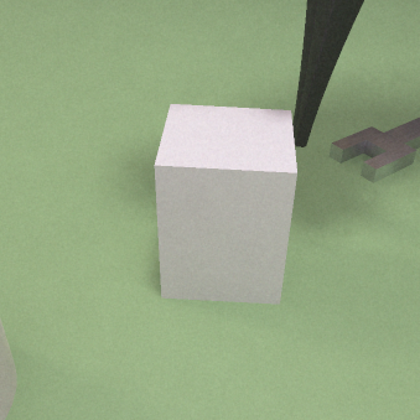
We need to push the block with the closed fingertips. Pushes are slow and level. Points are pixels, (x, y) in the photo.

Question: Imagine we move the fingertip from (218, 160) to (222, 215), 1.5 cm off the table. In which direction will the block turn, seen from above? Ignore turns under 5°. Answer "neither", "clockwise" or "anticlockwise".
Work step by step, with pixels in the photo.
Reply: In the photo, it goes mostly down.
The center of mass is at (225, 205). Projected to the push's height, it's at (224, 236).
The push's line passes through the center of mass.
Pushing down, through the center of mass, slides it with almost no turn.
Answer: neither
